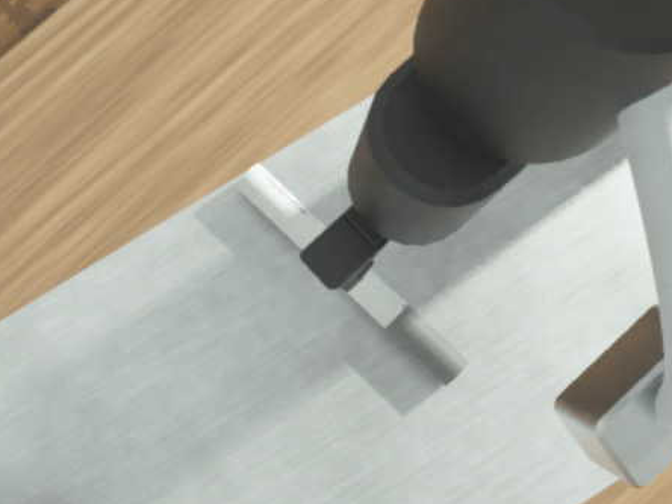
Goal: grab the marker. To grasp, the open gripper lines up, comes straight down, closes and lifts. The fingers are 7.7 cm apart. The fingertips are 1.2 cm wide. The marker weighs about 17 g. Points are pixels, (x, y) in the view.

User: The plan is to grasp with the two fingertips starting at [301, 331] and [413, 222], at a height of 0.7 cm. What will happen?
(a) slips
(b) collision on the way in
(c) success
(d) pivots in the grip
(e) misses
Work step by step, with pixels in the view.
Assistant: Way in: clear.
The fingers overlap it by 1.0 cm from their tips.
Width at the pads: 1.5 cm
Once gripped, the pads press on it head-on.
Weight: about 17 g
Center of mass: [351, 274], 0.3 cm horizontally from the middle of where it's gripped
The pads can hold that.
Answer: c
